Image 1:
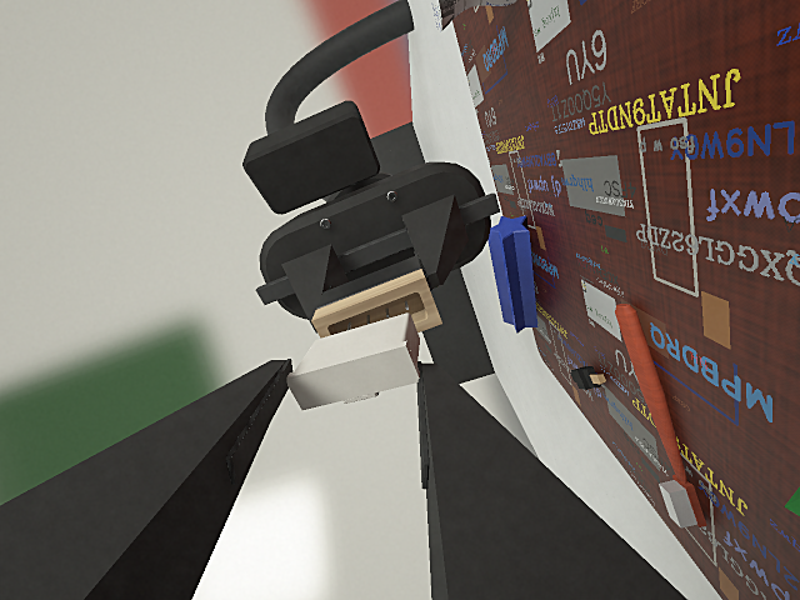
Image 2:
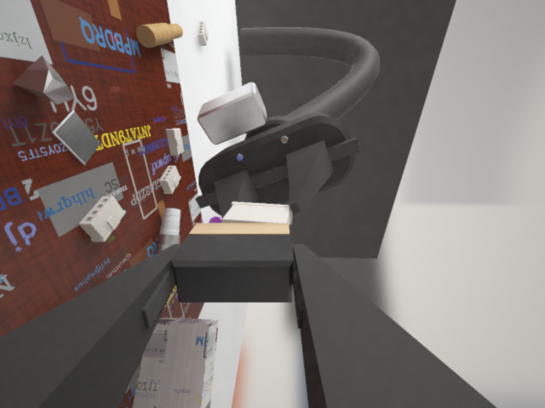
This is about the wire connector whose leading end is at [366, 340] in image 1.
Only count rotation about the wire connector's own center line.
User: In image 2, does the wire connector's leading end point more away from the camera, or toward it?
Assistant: Toward

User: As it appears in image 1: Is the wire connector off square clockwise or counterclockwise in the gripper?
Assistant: Counterclockwise

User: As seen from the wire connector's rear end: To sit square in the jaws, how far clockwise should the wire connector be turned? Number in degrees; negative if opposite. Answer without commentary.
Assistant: 21

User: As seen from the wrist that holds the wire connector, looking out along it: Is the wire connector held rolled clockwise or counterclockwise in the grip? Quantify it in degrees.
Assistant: 21° counterclockwise

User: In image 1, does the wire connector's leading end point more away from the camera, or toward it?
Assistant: Away

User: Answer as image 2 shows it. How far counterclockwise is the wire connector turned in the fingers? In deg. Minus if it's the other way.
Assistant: -21
